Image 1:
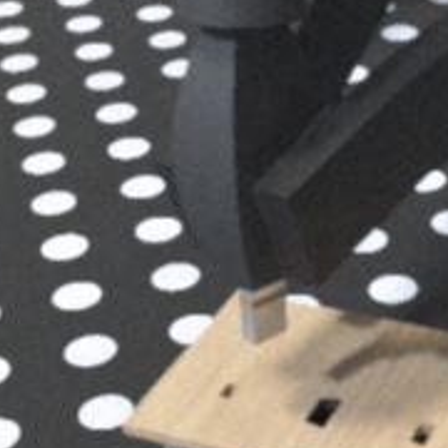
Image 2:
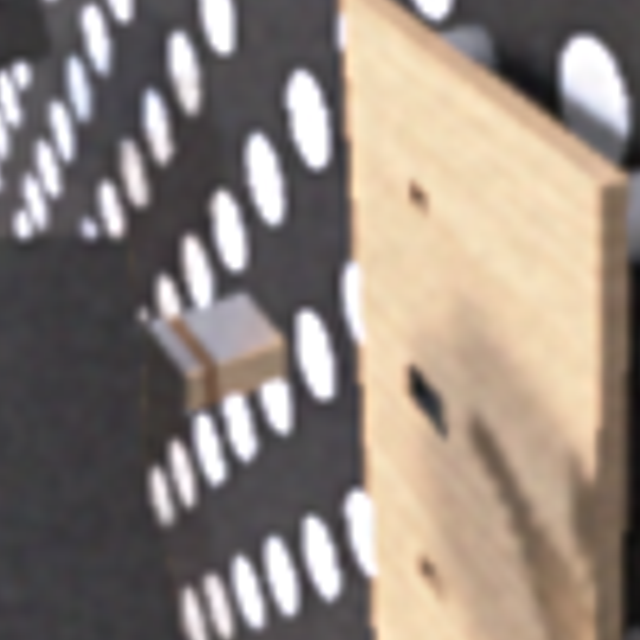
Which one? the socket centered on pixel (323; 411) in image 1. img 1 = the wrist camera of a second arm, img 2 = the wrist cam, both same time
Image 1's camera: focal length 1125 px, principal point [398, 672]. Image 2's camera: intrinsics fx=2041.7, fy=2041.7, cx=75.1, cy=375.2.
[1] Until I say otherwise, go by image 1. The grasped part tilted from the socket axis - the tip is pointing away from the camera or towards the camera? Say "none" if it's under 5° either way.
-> Towards
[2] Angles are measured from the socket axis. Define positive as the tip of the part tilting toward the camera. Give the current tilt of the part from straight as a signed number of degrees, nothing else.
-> 9.0
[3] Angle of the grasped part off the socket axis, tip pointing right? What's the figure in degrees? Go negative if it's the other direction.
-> -4.1
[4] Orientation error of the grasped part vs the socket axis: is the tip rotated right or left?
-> Left
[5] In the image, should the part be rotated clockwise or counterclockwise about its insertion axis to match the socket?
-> counterclockwise
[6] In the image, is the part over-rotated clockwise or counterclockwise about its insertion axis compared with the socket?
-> clockwise
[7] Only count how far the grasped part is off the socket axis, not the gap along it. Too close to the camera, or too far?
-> Too far.
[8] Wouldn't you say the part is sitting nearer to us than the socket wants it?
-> No
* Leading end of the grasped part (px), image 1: [263, 335]
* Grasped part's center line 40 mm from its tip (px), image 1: [244, 16]
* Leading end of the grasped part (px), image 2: [262, 334]
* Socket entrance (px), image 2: [426, 398]
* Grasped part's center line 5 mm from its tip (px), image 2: [198, 354]
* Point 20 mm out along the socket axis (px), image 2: [162, 462]
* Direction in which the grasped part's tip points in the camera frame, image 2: [0.90, -0.29, 0.32]
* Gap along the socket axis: 12 mm
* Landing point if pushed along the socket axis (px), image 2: [419, 297]
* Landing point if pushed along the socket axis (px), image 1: [273, 402]
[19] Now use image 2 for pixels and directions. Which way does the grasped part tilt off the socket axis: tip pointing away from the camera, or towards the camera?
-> Away
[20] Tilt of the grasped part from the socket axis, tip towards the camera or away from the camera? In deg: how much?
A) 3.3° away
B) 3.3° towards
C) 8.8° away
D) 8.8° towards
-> C
